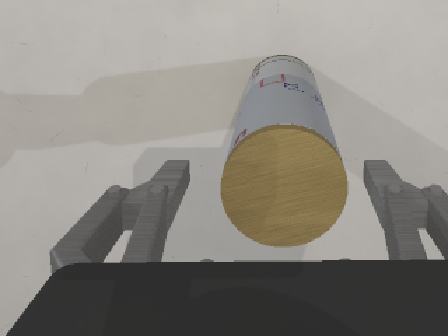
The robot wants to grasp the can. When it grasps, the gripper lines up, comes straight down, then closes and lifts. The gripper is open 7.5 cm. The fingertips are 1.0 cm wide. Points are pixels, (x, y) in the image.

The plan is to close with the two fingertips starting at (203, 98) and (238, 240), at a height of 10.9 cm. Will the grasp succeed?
No.
